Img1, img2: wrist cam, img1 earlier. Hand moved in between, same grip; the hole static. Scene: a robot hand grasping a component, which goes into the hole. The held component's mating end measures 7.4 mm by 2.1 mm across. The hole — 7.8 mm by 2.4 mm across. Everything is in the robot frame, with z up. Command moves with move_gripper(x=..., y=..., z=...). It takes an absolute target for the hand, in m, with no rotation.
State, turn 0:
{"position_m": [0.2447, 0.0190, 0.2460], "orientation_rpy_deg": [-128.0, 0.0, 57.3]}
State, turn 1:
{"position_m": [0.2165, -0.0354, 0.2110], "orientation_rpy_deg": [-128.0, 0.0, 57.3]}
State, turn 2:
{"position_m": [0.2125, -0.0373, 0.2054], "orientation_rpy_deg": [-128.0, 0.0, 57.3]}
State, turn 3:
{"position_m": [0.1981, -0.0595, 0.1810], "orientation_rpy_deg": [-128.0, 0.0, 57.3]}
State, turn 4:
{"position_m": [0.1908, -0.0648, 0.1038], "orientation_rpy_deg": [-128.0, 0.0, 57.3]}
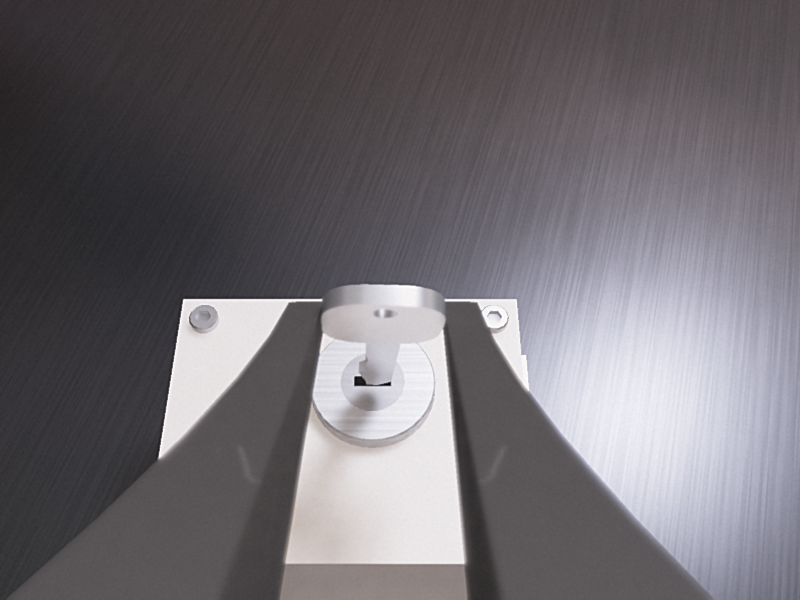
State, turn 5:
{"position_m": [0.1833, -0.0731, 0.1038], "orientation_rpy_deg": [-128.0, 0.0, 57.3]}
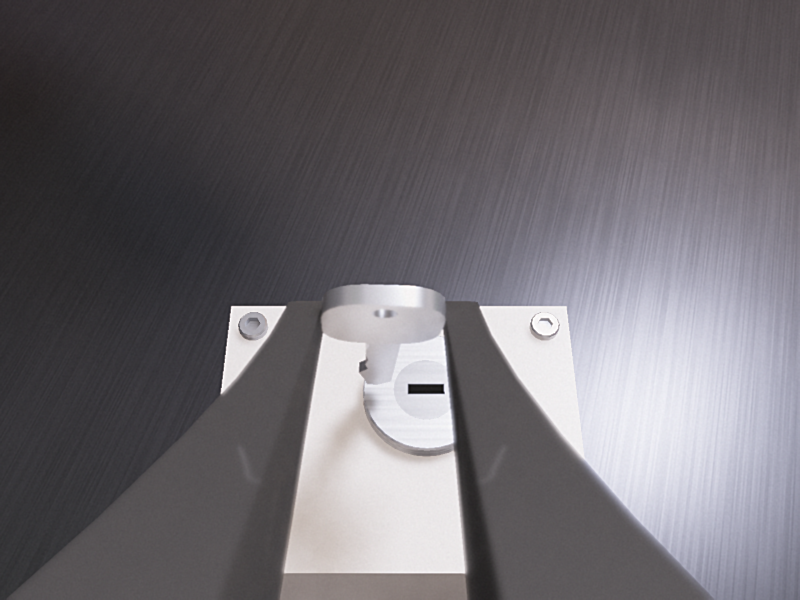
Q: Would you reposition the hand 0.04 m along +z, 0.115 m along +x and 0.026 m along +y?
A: move_gripper(x=0.2983, y=-0.0471, z=0.1438)
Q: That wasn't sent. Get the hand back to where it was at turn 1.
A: move_gripper(x=0.2165, y=-0.0354, z=0.2110)
